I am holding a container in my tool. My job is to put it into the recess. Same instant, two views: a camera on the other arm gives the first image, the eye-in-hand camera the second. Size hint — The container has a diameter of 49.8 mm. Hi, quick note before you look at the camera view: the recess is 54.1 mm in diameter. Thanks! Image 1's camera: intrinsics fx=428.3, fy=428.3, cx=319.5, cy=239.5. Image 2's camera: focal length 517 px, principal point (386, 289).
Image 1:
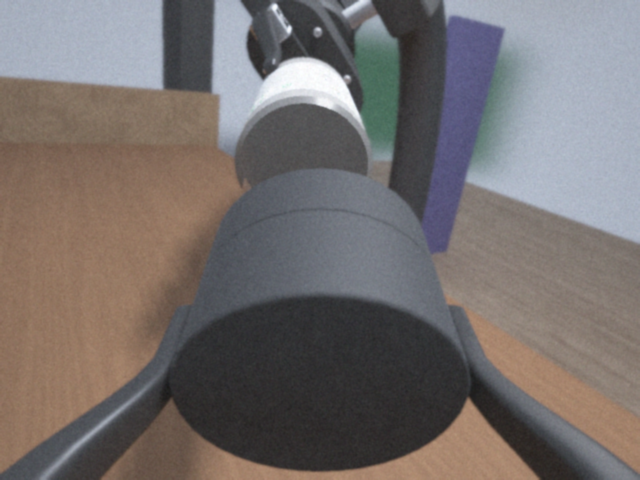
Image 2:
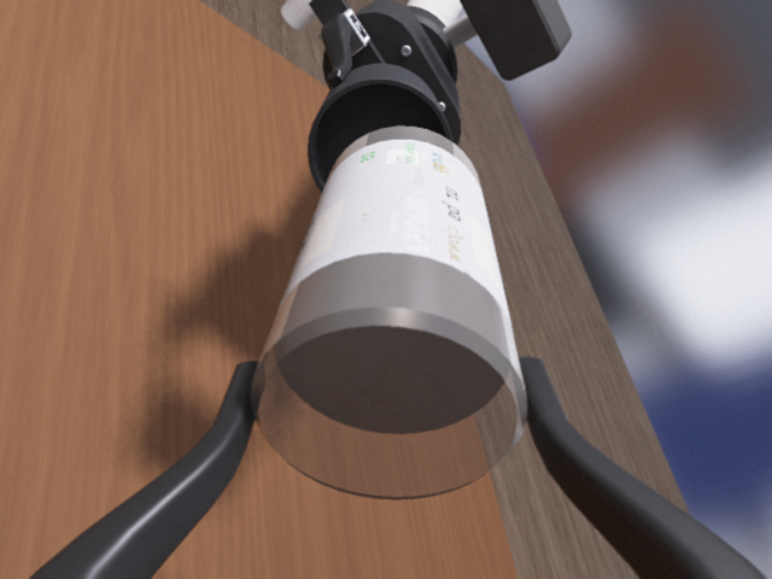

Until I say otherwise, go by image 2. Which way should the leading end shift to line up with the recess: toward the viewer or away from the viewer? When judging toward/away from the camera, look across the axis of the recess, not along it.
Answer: Toward
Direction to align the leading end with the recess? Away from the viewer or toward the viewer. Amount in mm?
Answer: Toward, 2 mm
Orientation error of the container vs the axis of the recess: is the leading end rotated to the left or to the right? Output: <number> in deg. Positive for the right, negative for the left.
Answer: 4
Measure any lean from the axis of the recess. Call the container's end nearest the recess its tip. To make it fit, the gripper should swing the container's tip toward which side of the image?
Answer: Left
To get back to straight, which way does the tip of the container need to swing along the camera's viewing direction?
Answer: Away from the camera
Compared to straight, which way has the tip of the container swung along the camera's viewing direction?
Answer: Toward the camera
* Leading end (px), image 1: (304, 168)
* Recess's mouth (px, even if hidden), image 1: (319, 262)
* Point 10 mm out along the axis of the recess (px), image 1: (319, 240)
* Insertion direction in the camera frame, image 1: [0.00, 0.59, -0.80]
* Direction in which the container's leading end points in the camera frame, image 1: [0.03, 0.51, -0.86]
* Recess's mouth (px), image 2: (380, 155)
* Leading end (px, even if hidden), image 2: (403, 201)
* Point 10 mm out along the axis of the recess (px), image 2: (380, 163)
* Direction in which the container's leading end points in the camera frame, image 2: [0.06, -0.58, 0.82]
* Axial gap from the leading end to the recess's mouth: 46 mm
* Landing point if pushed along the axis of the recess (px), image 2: (399, 159)
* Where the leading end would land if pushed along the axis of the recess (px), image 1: (299, 247)
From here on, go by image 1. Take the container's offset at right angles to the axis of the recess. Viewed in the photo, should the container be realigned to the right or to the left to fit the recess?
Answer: Right
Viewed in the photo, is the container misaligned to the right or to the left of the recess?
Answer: Left
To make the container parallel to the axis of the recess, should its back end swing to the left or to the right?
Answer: Right
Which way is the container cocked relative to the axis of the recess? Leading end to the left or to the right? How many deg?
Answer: Right, 2 deg
